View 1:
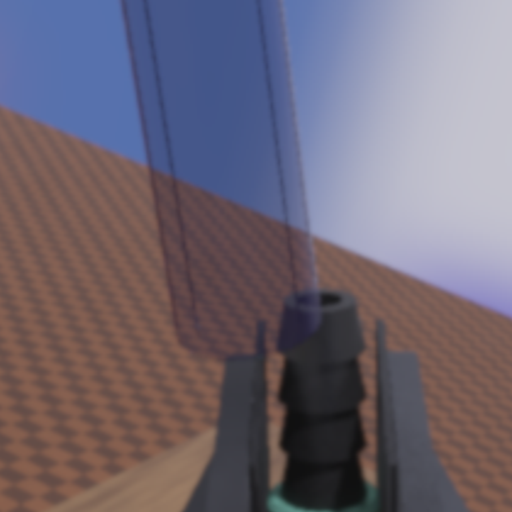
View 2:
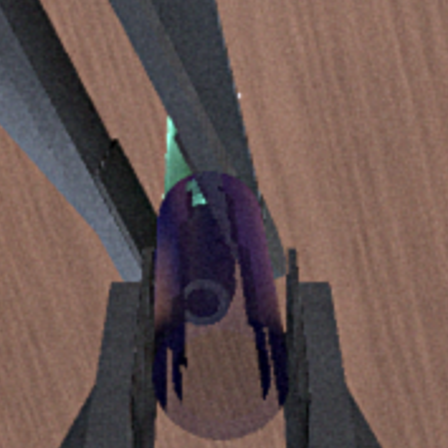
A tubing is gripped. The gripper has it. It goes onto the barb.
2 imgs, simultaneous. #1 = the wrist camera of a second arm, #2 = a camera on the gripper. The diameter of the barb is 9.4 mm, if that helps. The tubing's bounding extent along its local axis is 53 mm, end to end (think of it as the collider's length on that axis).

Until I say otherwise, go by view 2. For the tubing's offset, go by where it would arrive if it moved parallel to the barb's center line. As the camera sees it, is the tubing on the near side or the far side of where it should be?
the near side
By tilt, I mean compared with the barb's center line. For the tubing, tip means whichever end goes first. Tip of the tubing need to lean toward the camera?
Yes
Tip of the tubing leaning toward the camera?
No
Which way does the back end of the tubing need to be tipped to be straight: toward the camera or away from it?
The back end needs to be tipped away from the camera.
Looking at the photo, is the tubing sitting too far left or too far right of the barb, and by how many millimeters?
Too far right, 0.9 mm
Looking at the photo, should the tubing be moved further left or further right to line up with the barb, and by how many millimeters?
Further left, 0.9 mm
